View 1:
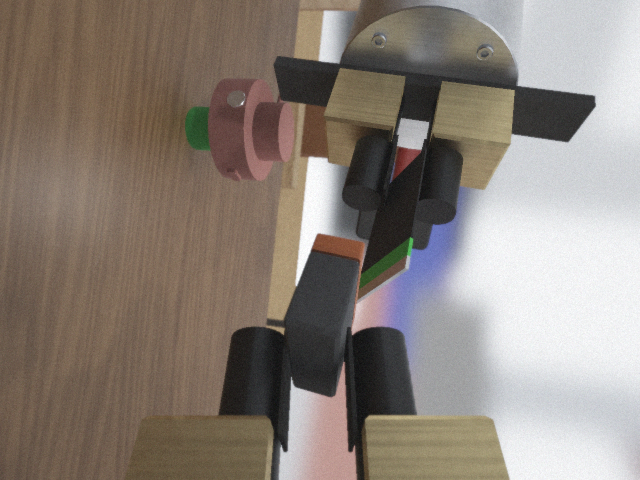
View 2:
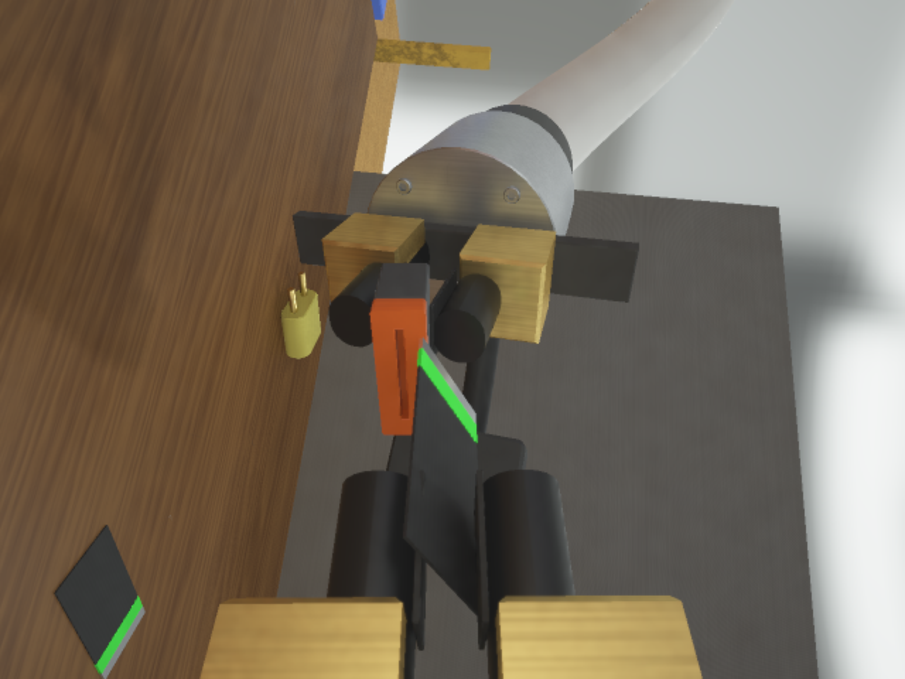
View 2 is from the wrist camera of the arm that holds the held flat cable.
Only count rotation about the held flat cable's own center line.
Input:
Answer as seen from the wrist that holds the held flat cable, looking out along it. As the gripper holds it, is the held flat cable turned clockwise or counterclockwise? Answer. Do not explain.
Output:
counterclockwise
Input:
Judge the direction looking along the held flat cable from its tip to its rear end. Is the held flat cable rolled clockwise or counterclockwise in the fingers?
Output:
clockwise
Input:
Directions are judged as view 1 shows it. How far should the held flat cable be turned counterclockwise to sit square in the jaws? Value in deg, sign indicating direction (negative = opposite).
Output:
+29
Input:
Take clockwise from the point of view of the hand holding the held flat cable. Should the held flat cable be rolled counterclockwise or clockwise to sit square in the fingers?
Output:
clockwise
